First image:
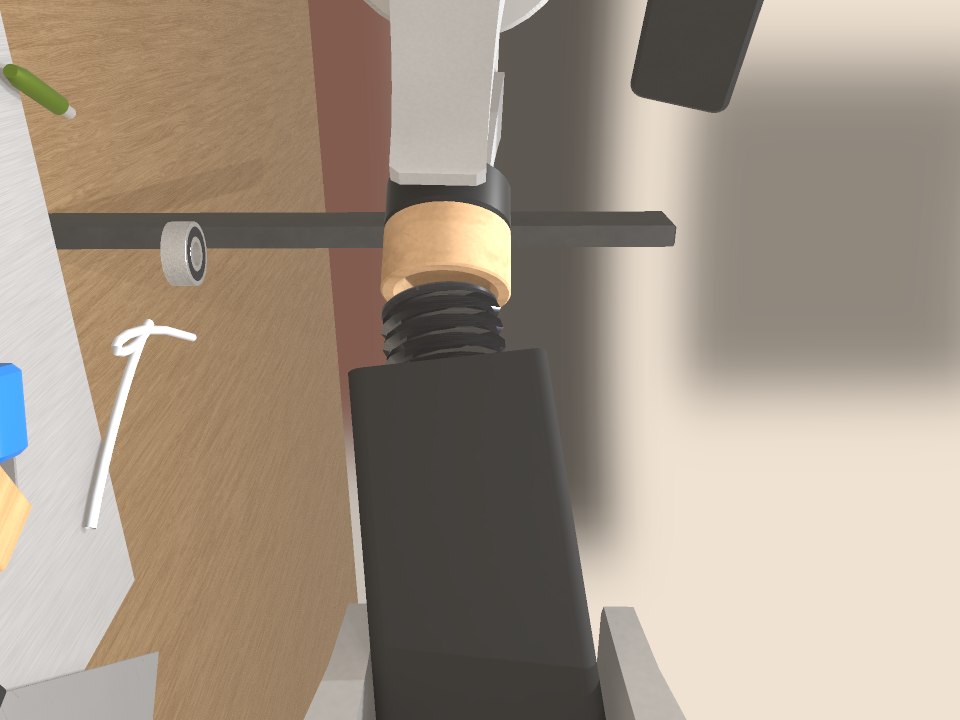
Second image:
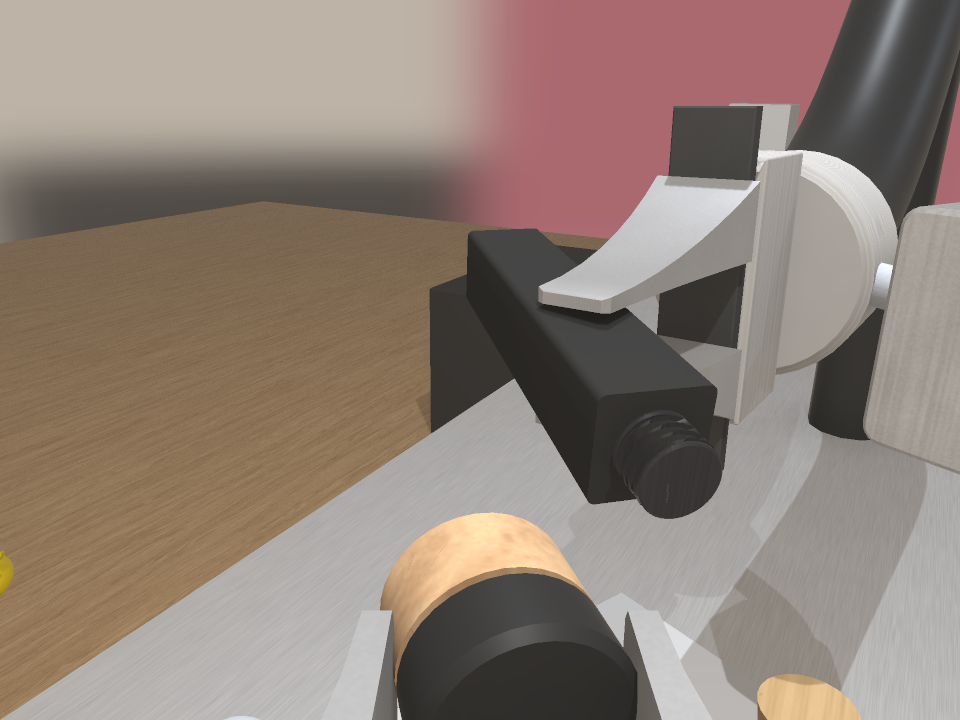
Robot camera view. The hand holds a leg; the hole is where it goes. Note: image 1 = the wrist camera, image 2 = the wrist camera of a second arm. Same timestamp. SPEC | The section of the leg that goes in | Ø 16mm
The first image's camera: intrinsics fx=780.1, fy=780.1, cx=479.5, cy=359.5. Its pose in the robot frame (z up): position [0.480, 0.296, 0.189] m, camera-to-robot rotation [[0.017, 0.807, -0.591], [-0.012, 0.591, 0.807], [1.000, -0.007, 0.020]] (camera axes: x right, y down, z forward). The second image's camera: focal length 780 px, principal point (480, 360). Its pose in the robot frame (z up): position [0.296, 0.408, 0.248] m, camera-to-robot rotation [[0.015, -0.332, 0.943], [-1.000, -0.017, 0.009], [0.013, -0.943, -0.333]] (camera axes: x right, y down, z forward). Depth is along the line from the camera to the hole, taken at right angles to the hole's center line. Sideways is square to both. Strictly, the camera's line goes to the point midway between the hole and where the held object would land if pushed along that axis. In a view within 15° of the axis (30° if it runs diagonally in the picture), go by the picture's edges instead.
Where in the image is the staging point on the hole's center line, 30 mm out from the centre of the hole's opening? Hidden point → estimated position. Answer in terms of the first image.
(441, 447)
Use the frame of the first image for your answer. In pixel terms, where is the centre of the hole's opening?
(445, 294)
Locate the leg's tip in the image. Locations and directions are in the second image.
(682, 483)
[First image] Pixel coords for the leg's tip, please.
(439, 306)
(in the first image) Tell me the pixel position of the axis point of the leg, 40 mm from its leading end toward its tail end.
(477, 625)
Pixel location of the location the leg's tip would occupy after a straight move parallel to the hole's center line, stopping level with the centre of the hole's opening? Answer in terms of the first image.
(443, 168)
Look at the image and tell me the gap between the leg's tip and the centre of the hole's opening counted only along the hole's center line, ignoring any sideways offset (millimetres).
21.6 mm
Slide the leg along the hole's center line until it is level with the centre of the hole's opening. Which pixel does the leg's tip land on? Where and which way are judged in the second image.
(756, 551)
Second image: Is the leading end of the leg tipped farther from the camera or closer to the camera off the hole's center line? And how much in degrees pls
farther, 6 degrees
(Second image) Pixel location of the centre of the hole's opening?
(475, 597)
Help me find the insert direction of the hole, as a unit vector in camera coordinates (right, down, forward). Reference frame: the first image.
[0.01, -0.93, 0.36]
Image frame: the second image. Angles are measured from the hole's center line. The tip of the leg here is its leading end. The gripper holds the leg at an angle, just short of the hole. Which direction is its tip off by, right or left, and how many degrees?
Left, 5 degrees
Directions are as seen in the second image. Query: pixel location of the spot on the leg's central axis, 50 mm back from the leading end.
(577, 355)
